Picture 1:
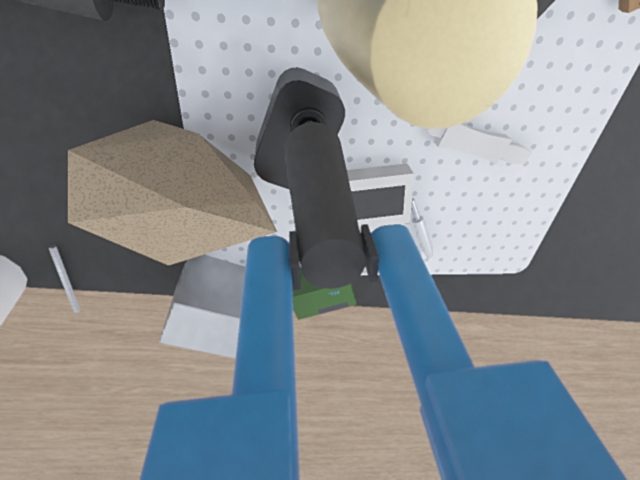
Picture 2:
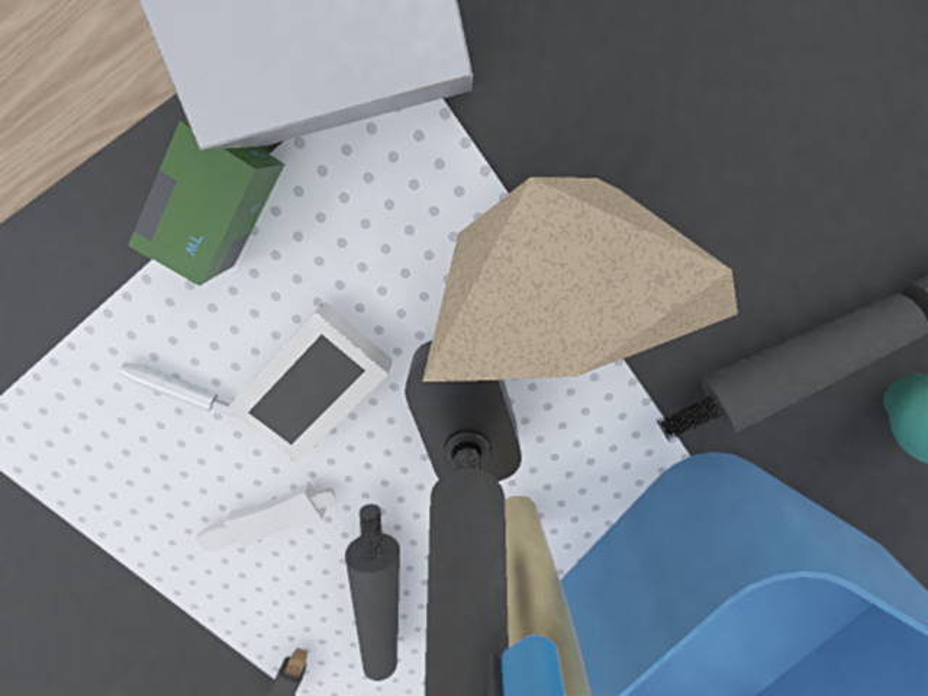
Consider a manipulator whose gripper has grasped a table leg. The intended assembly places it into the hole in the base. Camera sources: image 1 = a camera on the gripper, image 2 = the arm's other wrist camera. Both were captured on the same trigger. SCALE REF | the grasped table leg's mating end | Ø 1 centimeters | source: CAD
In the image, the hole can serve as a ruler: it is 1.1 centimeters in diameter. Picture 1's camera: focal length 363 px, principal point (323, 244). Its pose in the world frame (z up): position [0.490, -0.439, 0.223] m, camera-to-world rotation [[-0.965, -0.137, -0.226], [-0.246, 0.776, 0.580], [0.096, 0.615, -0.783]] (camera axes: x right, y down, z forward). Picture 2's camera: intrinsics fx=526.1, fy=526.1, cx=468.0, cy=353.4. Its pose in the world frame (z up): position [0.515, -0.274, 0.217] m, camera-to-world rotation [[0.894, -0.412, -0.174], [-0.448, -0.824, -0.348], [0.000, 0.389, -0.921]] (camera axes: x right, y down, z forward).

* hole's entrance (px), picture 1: (309, 128)
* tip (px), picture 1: (309, 130)
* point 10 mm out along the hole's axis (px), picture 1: (310, 136)
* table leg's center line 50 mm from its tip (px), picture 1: (318, 179)
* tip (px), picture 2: (467, 459)
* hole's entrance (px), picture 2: (467, 454)
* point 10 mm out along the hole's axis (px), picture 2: (467, 469)
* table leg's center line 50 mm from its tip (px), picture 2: (467, 557)
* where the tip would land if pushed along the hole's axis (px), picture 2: (467, 454)
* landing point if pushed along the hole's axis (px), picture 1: (309, 128)
